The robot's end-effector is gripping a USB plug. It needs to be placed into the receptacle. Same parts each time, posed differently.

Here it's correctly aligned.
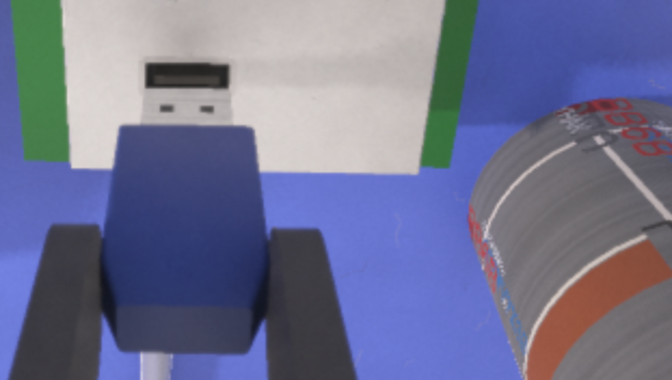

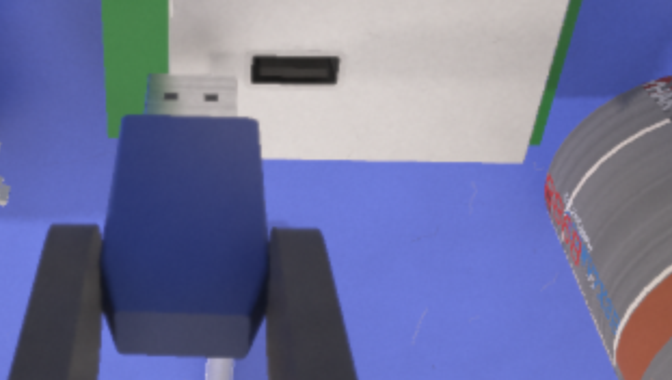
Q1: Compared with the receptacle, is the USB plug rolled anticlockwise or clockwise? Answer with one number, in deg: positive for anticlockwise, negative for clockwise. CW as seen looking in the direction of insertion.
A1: 0
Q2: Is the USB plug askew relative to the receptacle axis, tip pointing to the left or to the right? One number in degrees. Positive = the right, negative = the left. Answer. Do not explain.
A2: 1
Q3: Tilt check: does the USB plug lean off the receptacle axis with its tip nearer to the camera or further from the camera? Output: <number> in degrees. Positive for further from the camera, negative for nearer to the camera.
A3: 2
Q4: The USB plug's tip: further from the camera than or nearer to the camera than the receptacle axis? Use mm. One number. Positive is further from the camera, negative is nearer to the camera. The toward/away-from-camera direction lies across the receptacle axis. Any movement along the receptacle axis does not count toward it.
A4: -2
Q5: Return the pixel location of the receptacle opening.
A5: (294, 70)

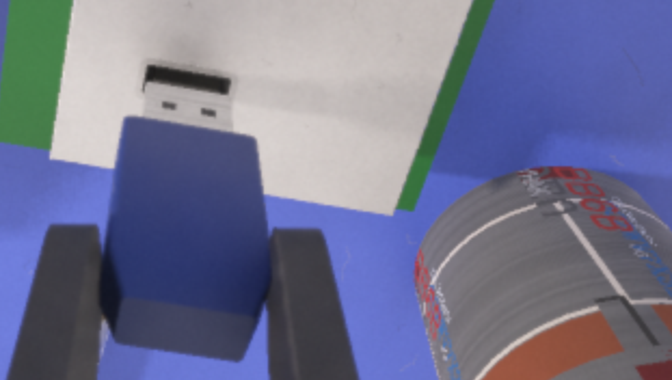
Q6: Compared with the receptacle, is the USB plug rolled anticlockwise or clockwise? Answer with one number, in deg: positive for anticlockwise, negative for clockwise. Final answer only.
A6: 0
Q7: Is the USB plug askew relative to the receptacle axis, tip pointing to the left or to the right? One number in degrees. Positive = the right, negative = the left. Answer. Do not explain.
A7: 0
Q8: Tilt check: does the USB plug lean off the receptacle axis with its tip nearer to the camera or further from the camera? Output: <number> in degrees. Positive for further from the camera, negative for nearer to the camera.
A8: 0
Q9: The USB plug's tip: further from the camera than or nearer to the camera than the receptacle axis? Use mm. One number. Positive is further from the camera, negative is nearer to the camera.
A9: 0
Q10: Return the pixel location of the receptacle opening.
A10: (186, 86)
